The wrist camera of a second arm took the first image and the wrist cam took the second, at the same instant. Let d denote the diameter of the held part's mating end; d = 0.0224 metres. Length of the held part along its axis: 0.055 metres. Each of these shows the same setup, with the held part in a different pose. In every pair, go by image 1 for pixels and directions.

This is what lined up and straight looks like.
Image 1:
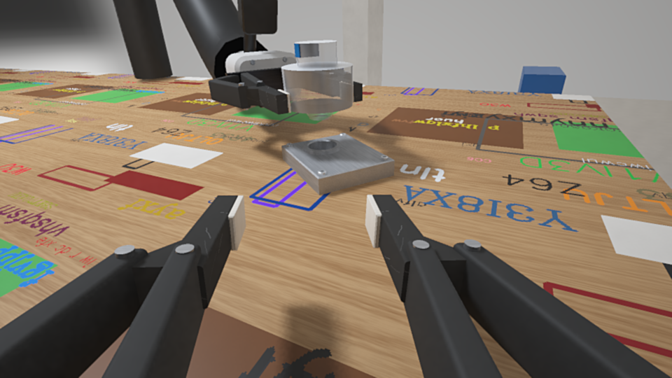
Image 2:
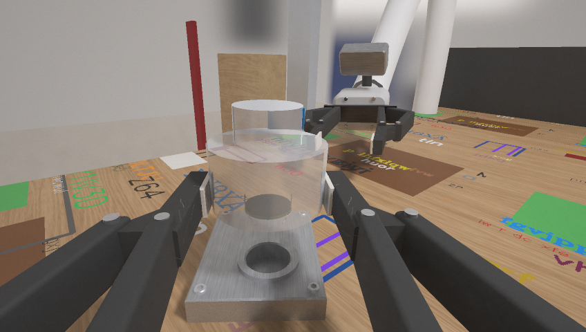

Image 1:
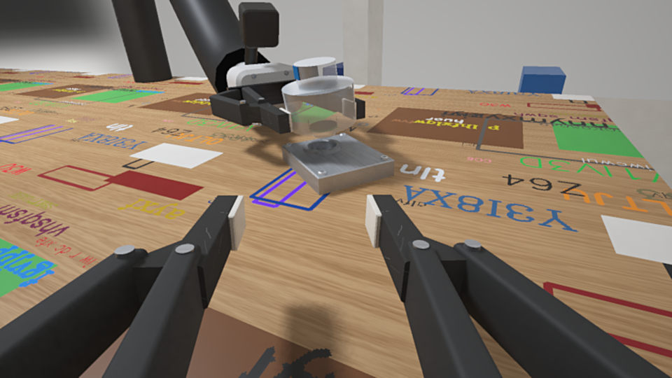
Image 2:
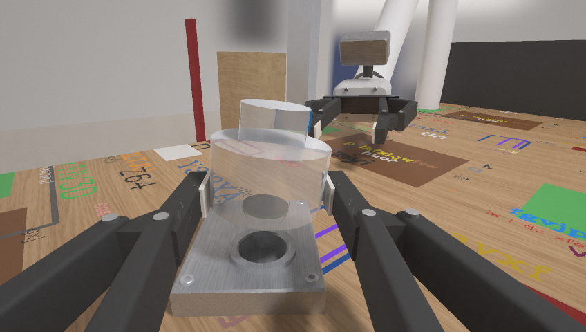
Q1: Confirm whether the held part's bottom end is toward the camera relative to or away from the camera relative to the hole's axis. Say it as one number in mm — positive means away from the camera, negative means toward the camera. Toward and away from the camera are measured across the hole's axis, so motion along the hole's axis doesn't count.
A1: -6.4
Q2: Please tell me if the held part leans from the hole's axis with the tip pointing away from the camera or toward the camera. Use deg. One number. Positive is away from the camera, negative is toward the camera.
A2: 4
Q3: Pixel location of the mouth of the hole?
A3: [321, 144]
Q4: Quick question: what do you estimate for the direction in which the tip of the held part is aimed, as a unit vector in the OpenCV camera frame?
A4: [0.11, 0.85, 0.52]

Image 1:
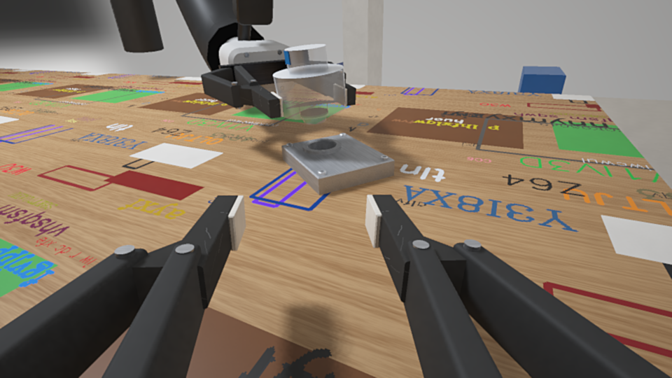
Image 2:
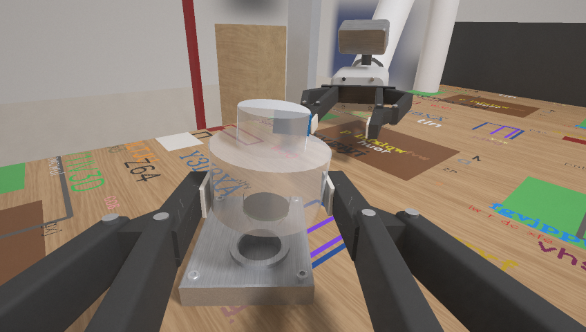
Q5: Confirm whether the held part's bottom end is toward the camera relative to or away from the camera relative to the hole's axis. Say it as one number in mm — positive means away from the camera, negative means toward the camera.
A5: 1.9
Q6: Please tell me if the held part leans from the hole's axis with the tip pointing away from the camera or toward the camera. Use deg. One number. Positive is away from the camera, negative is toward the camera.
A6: 2
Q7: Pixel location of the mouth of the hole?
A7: [321, 144]
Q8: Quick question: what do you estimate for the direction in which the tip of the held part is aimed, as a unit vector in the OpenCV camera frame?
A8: [0.10, 0.87, 0.48]
